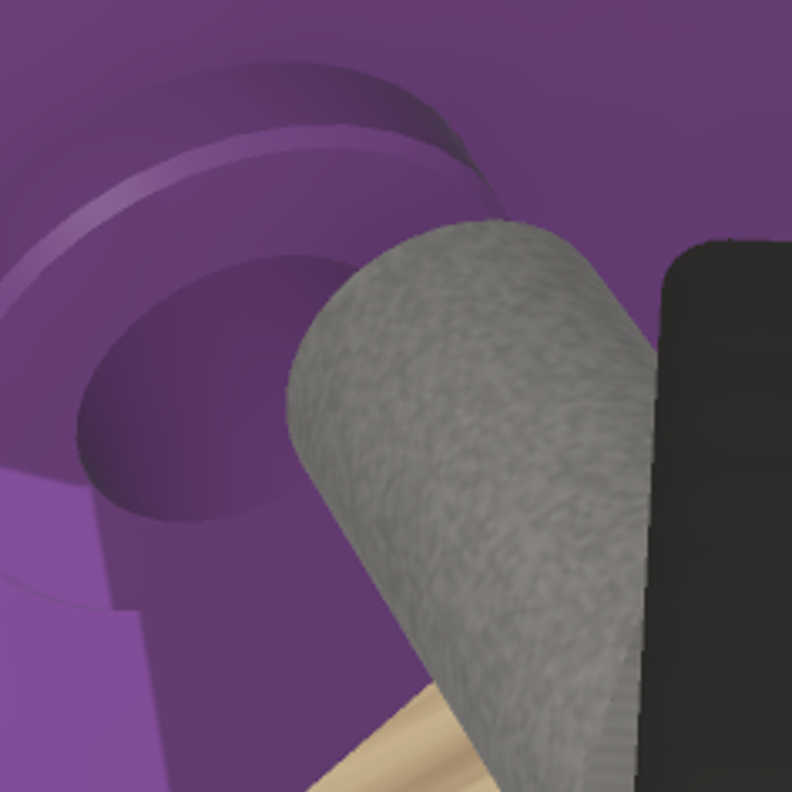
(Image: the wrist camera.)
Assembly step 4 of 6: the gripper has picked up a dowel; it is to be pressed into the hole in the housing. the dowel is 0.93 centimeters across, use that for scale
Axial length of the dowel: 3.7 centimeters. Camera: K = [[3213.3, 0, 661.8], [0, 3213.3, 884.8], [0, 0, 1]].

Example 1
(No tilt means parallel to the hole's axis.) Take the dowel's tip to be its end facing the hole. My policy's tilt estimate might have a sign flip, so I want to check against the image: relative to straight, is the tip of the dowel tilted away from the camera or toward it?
The tip is tilted away from the camera.
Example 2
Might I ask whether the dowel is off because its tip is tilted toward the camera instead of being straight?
No
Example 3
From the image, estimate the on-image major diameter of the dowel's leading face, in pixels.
350
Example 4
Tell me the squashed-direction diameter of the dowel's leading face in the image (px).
258
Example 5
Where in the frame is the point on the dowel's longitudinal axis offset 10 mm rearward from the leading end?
(608, 605)
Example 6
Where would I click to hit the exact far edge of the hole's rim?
(304, 486)
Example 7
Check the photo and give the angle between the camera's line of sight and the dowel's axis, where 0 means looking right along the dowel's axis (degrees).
43
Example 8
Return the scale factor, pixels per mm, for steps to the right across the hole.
37.3
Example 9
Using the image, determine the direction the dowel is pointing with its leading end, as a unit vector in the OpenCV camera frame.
[-0.43, -0.67, 0.61]
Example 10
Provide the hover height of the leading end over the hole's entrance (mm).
3.0
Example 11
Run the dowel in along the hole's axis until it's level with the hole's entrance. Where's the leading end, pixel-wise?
(404, 297)
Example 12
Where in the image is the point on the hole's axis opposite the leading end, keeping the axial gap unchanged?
(287, 468)
